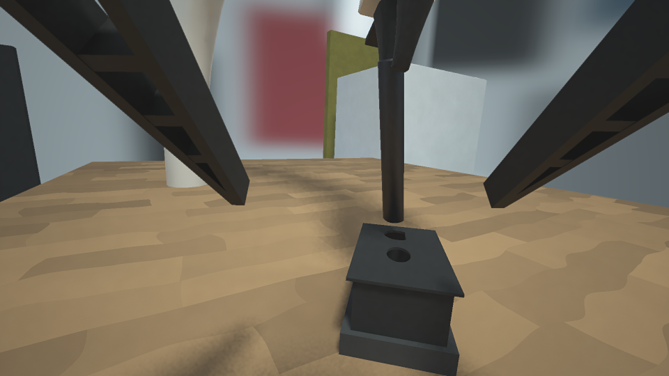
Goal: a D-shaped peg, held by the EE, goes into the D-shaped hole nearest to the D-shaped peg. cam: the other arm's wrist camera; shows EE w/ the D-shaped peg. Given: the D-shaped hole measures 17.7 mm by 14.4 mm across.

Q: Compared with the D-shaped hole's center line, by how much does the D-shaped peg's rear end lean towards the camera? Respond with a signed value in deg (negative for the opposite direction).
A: 13
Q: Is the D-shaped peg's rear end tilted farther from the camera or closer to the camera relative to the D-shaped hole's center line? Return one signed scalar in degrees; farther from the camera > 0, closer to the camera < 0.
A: -13
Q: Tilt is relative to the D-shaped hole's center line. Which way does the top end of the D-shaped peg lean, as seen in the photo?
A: Left
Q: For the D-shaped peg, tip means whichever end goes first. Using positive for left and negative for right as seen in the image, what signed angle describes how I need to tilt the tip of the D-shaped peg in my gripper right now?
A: 5°
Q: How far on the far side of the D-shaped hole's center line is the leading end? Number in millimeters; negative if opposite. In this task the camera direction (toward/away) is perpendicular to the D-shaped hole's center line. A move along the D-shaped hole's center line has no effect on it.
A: 1.0
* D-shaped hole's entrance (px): (397, 235)
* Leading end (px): (394, 218)
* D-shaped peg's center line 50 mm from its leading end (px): (393, 147)
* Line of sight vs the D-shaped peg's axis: 60°
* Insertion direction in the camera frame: [-0.04, 0.98, 0.20]
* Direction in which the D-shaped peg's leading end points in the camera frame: [0.10, 0.91, 0.40]
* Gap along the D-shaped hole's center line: 11.6 mm
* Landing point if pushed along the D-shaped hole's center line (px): (393, 234)
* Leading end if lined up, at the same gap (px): (398, 218)
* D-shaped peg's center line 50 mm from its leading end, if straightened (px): (401, 144)
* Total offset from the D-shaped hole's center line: 3.1 mm
